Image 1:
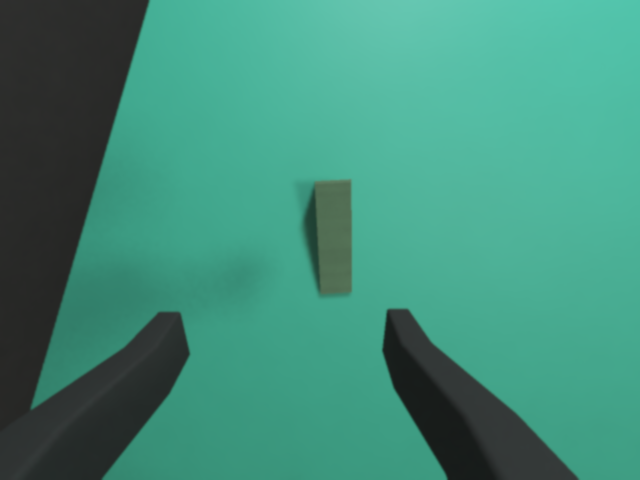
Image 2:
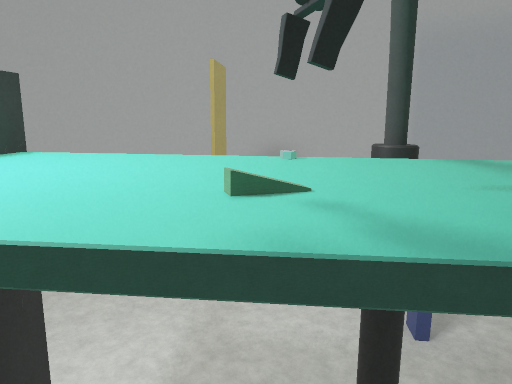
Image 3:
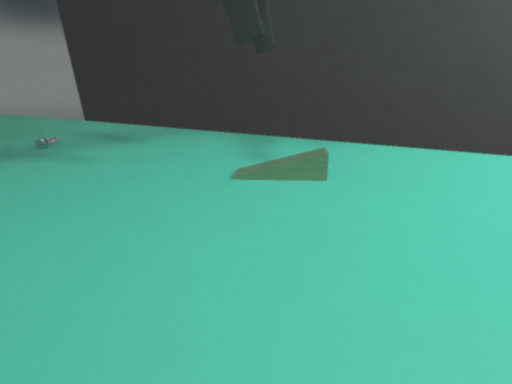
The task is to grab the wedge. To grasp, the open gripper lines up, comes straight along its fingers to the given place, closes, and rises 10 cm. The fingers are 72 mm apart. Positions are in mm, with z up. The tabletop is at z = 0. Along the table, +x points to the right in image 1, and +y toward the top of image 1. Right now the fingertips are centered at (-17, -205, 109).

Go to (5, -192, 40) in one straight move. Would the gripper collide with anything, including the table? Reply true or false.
false
